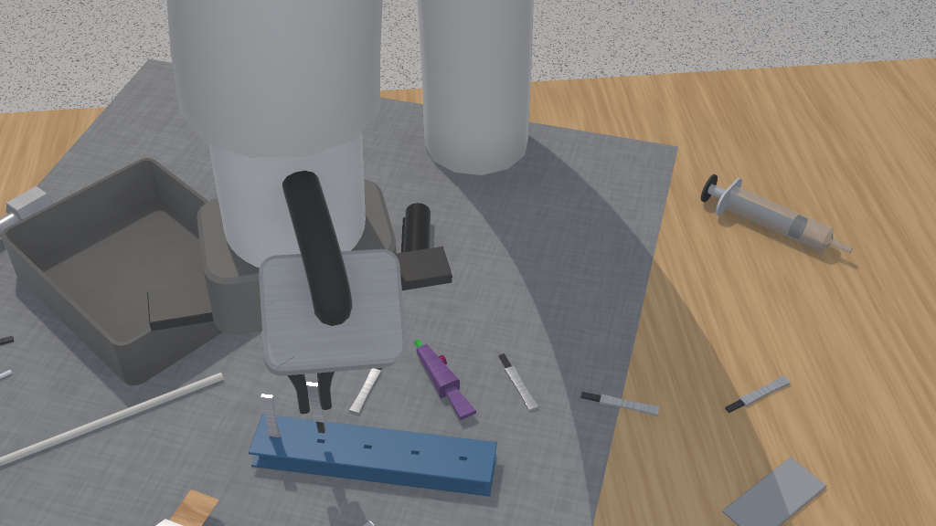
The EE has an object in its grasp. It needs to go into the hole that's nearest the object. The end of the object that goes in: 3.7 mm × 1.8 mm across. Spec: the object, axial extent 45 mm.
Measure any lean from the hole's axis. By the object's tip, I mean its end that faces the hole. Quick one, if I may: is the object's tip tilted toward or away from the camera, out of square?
Away
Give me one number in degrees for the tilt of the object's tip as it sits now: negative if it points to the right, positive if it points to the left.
-2°
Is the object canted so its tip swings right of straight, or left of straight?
Right
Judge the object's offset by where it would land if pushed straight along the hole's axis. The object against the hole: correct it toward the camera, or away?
away
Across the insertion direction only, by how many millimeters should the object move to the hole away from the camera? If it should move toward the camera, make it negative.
+2.2 mm
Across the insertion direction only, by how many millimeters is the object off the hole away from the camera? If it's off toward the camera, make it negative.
-2.2 mm
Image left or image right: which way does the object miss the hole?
Image right
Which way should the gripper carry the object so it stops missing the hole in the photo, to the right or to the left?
It should carry it to the left.
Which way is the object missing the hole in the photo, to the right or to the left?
It's missing it to the right.
